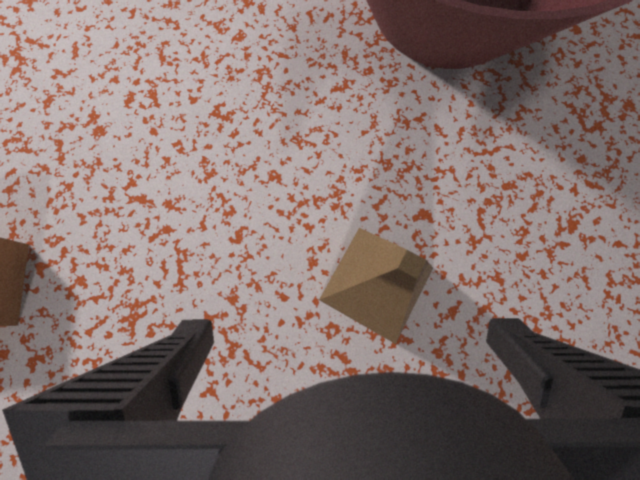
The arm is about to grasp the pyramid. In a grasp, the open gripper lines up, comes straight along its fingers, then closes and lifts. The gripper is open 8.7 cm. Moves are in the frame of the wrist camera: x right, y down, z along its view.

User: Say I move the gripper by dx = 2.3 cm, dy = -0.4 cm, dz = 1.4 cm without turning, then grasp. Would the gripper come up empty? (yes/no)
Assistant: yes
